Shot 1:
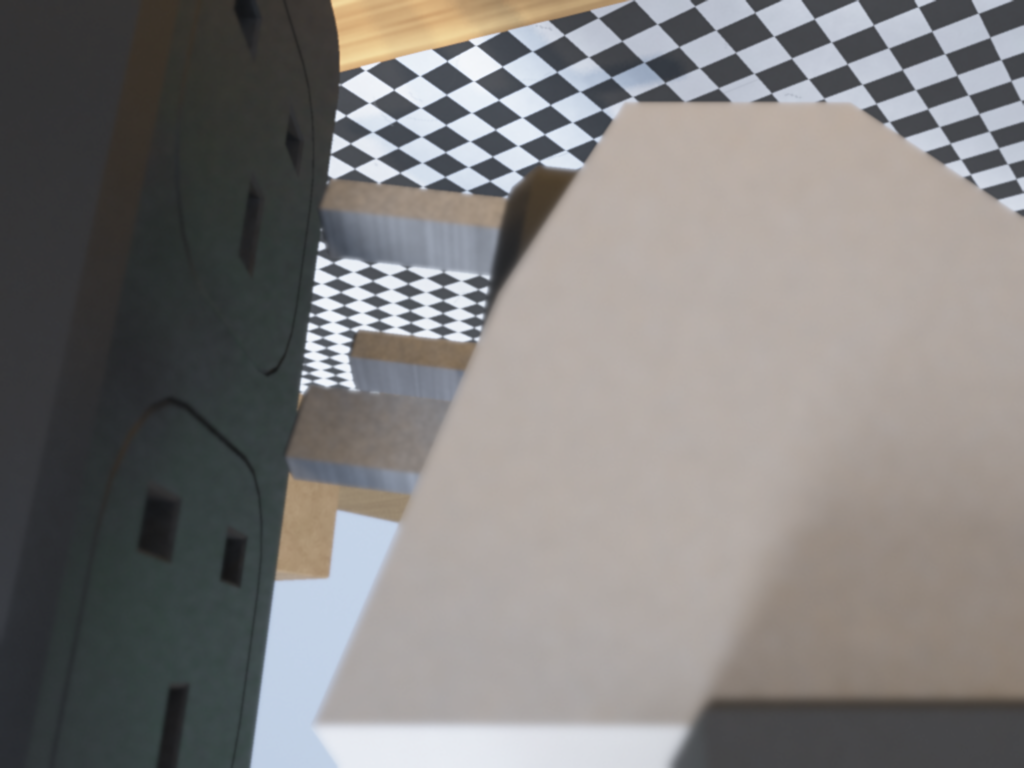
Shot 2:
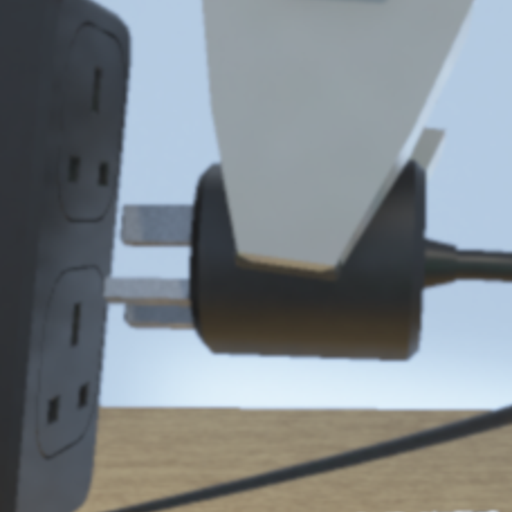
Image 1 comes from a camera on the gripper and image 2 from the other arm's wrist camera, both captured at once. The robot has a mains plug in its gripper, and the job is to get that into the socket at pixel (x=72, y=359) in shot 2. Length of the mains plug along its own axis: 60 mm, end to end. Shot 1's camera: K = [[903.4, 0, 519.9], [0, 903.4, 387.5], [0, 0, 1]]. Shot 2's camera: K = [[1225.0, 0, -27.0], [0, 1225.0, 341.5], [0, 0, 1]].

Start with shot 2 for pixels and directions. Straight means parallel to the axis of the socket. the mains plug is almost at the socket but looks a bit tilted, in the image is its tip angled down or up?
its tip is angled down.
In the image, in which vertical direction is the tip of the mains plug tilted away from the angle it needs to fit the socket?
Down
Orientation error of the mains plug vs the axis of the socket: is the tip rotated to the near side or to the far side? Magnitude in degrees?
Near side, 2°
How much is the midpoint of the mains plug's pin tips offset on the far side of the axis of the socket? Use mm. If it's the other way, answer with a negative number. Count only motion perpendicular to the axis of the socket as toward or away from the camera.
-2.7
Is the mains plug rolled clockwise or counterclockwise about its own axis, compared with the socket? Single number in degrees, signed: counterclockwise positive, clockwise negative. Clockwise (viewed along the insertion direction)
-18
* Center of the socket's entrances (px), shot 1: (262, 161)
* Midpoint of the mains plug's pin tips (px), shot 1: (317, 367)
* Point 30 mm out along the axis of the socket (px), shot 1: (546, 179)
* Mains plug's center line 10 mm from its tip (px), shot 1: (417, 379)
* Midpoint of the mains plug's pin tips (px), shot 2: (119, 259)
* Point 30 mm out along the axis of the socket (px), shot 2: (212, 377)
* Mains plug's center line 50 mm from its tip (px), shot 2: (370, 262)
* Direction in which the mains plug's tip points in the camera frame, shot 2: [-0.95, -0.03, 0.32]
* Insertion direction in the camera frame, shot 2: [-0.93, -0.12, 0.35]
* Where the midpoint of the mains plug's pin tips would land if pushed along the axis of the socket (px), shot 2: (81, 255)
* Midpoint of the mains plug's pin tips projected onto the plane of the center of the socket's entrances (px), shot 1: (232, 362)
